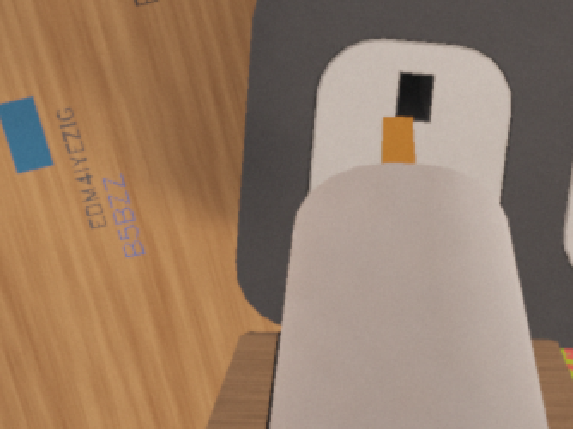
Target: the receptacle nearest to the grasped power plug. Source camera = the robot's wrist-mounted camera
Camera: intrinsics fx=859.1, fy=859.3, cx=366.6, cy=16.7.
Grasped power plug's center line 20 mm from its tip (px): (396, 311)
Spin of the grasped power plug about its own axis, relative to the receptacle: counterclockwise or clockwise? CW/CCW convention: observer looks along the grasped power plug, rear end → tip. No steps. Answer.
Counterclockwise
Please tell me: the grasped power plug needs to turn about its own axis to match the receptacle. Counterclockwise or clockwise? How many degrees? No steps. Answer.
4° clockwise
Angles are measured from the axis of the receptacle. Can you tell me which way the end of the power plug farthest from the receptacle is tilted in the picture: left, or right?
Left
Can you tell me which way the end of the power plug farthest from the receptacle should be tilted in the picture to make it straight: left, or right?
Right
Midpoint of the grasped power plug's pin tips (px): (393, 199)
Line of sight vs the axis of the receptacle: 19°
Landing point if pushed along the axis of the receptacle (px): (385, 144)
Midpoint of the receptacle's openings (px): (408, 161)
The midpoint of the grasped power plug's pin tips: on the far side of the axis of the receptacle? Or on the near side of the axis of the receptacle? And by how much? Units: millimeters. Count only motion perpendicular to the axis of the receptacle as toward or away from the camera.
3.4 mm to the near side
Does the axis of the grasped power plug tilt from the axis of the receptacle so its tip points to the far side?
No
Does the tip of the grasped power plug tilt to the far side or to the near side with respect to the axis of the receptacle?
Near side
